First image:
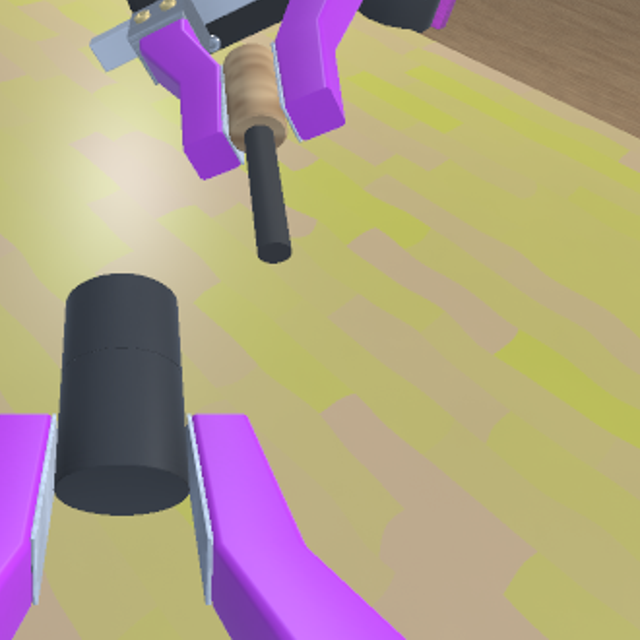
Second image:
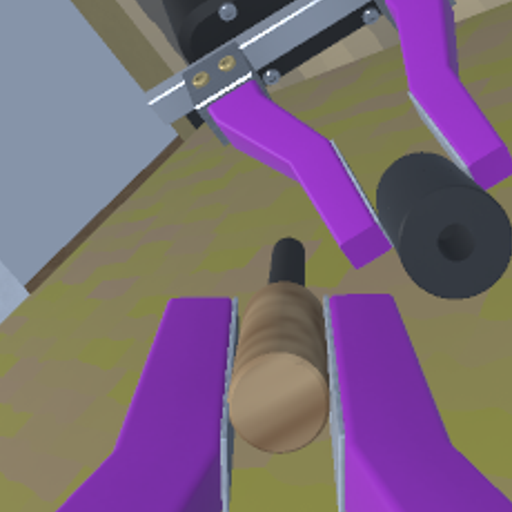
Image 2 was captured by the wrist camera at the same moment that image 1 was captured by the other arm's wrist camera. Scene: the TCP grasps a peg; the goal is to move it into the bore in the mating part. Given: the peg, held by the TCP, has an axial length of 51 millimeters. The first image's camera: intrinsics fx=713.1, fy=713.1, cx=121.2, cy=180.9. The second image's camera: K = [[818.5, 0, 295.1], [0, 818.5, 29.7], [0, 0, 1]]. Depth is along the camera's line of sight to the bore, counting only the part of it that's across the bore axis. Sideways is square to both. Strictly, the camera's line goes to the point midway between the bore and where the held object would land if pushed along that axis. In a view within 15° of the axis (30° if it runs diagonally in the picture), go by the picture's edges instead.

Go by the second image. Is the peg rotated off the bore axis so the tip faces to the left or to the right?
Right

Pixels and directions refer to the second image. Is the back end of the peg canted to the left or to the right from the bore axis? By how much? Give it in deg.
2 deg left
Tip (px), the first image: (274, 253)
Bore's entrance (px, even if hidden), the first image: (121, 305)
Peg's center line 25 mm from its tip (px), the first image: (260, 148)
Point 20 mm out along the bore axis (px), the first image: (121, 219)
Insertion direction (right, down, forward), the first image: [0.00, 0.72, -0.69]
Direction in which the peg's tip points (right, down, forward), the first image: [-0.04, 0.72, -0.69]
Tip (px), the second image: (288, 253)
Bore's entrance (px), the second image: (456, 242)
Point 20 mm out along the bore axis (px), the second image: (486, 281)
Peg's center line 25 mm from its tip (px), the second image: (285, 310)
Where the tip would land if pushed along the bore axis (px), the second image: (288, 252)
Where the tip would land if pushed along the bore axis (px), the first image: (275, 257)

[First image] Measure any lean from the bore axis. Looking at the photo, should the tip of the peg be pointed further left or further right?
It should be pointed further right.

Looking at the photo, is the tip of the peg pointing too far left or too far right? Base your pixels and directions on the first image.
It's pointing too far left.
